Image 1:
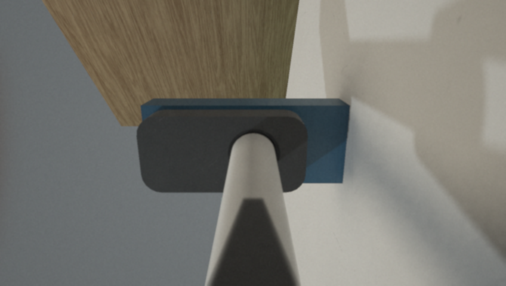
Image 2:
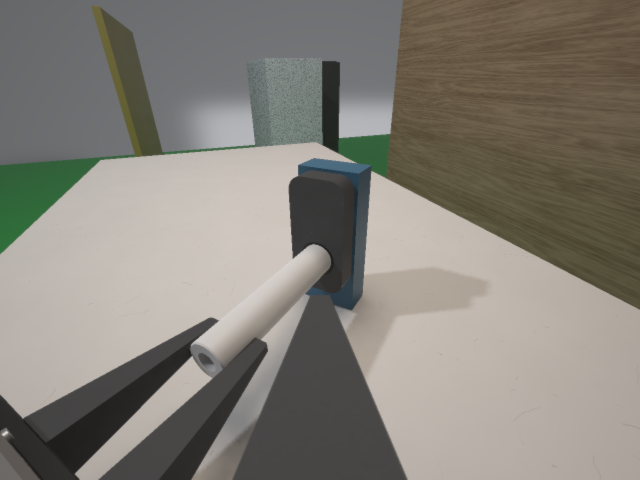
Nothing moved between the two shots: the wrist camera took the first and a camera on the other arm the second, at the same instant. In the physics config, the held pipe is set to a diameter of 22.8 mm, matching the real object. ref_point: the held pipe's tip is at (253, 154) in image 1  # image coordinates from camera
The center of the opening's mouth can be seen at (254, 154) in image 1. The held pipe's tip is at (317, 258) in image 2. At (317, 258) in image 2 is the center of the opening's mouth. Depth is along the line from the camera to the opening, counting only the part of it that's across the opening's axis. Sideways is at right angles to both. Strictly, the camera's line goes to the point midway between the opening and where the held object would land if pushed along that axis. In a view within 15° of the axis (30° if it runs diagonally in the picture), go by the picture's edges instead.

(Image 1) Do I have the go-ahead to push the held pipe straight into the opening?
Yes. It's lined up and straight, so slide it straight in.
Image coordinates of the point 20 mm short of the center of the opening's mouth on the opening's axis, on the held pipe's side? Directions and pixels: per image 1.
(254, 168)
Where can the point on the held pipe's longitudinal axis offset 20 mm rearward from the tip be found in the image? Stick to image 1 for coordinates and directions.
(253, 169)
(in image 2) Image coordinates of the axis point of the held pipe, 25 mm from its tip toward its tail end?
(299, 275)
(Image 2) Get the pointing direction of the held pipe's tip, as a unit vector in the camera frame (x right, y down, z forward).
[0.49, -0.42, 0.76]
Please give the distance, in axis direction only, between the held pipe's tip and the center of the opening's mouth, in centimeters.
0.0
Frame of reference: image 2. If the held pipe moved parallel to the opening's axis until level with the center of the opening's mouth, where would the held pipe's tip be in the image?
(317, 258)
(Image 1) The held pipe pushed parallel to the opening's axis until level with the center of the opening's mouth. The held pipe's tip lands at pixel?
(253, 154)
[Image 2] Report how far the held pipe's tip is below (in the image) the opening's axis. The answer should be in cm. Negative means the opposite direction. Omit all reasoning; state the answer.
0.0
